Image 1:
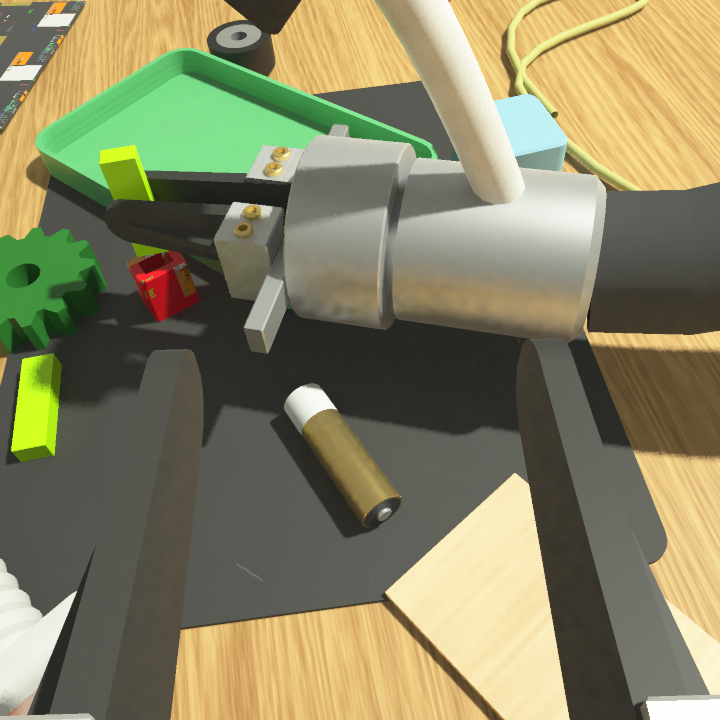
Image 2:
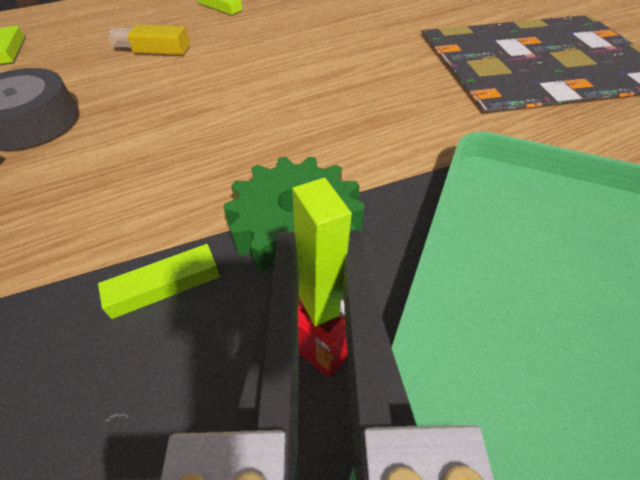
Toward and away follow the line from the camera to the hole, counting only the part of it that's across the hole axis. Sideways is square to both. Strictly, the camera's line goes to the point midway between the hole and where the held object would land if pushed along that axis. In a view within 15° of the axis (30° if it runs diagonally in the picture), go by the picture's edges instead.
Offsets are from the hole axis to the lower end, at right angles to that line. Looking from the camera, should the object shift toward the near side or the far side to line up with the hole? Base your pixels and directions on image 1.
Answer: Far side

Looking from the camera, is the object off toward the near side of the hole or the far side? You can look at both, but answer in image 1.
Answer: Near side

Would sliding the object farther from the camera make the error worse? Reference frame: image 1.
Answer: No

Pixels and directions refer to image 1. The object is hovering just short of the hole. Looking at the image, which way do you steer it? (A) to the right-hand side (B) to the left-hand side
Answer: B

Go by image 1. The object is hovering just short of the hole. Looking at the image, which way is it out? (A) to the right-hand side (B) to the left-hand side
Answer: A

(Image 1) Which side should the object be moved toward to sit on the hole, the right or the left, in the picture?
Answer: left

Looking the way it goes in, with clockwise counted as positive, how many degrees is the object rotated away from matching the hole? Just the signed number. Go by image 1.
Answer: +24

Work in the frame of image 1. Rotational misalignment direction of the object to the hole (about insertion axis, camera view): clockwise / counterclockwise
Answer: clockwise

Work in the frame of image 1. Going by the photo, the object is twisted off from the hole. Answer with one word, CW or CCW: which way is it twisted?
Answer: CW

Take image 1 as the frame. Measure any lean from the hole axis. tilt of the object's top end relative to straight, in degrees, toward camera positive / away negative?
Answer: -2°

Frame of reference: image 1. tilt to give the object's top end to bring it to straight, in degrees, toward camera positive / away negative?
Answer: +2°

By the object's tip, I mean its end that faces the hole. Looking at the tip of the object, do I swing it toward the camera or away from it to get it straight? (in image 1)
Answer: Away

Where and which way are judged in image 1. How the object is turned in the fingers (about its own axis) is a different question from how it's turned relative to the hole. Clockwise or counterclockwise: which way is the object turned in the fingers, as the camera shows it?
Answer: counterclockwise

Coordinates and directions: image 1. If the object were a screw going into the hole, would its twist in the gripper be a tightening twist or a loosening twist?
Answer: It would be a loosening twist of 25 degrees.

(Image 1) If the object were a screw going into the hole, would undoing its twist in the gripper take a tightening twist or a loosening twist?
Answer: It would take a tightening twist of 25 degrees.
